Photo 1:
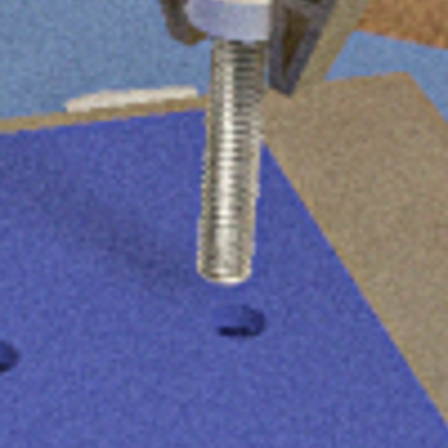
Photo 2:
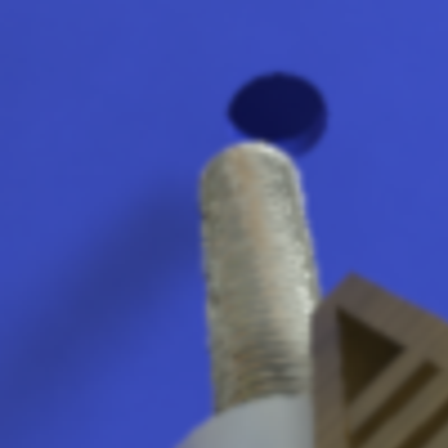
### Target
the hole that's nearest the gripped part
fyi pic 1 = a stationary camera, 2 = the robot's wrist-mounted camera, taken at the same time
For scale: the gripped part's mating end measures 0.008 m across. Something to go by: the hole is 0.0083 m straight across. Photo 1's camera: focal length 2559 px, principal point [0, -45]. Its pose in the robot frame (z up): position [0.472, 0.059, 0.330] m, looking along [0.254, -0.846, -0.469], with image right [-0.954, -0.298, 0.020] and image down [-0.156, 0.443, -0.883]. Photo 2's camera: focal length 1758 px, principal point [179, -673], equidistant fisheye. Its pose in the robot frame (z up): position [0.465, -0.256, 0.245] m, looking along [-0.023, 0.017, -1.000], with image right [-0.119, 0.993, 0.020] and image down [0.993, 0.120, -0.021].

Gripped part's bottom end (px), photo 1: [223, 270]
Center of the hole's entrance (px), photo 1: [238, 321]
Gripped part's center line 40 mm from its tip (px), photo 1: [241, 27]
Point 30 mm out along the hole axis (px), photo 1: [252, 144]
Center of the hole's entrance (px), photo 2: [277, 118]
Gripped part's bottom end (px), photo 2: [248, 184]
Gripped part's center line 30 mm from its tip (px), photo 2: [275, 388]
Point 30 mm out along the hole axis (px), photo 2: [309, 299]
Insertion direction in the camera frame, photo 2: [-0.02, 0.02, 1.00]
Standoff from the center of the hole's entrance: 6.7 mm
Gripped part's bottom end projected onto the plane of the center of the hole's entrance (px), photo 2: [243, 149]
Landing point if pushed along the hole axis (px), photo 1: [220, 308]
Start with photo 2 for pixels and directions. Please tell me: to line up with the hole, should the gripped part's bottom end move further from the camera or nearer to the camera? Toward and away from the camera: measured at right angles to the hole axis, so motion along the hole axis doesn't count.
Nearer
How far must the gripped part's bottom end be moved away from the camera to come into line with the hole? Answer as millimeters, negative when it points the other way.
-2.4
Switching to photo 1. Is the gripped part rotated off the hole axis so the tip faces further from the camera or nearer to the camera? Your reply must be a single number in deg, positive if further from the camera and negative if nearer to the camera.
0
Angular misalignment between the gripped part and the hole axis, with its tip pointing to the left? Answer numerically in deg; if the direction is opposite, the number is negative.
0
